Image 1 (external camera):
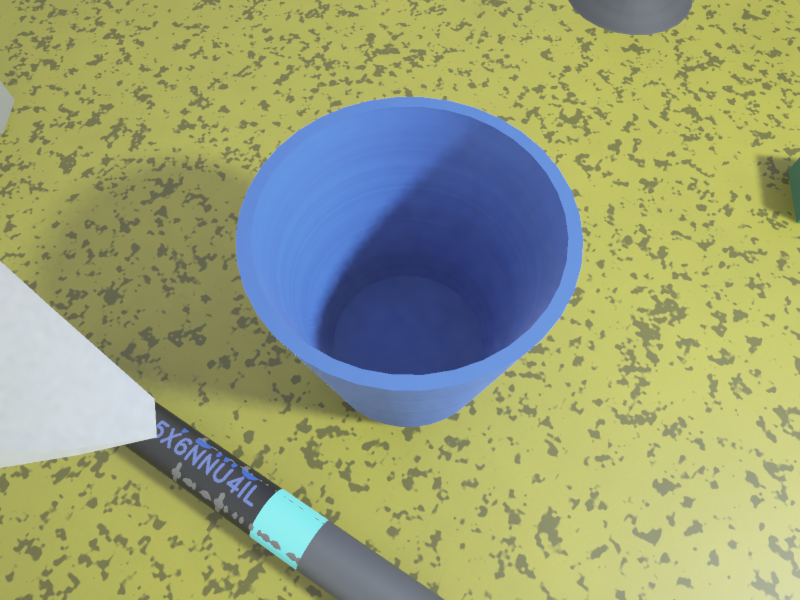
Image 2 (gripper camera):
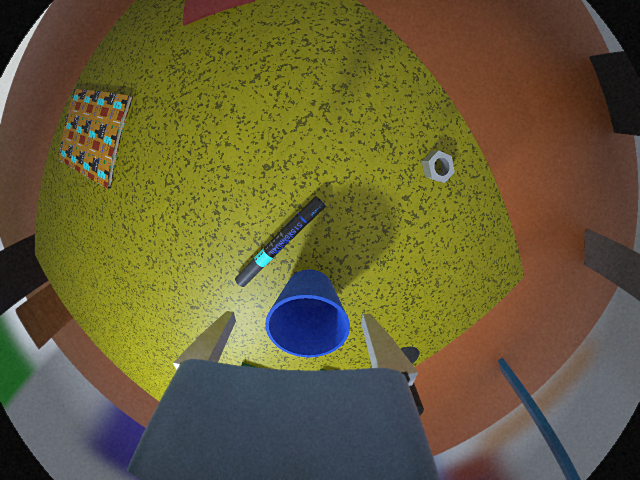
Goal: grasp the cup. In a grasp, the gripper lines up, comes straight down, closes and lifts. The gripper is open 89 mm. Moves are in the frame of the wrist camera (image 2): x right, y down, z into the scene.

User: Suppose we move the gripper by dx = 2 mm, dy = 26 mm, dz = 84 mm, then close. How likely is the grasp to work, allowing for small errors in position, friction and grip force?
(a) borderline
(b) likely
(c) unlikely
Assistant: b

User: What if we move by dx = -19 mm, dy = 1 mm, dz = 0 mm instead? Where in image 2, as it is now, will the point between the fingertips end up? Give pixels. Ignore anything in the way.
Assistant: (270, 319)

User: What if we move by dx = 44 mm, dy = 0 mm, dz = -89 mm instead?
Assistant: (406, 404)

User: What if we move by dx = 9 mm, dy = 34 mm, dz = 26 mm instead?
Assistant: (311, 346)

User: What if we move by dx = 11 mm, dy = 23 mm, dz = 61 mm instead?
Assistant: (315, 320)

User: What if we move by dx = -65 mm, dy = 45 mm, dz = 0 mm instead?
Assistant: (217, 365)

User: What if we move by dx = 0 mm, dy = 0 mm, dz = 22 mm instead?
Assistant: (299, 309)

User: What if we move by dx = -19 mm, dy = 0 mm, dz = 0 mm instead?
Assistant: (268, 318)

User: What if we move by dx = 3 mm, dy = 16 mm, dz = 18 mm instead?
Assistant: (303, 329)
